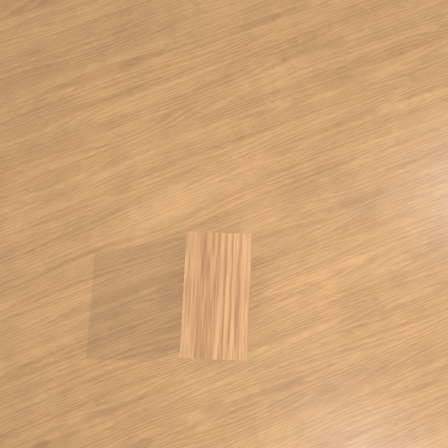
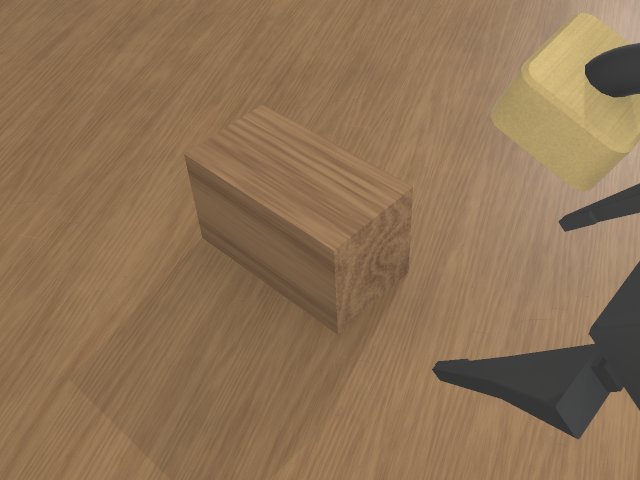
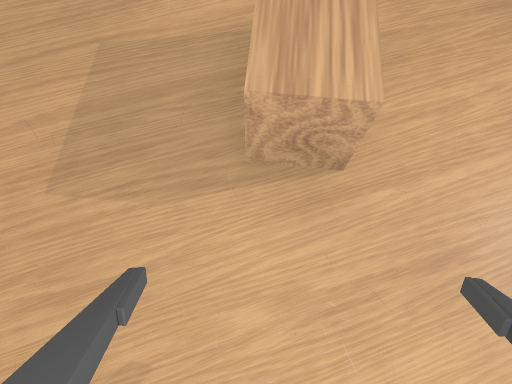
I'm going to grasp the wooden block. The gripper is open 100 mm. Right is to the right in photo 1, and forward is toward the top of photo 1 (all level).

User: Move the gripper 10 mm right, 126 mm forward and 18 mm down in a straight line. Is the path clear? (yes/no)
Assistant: yes
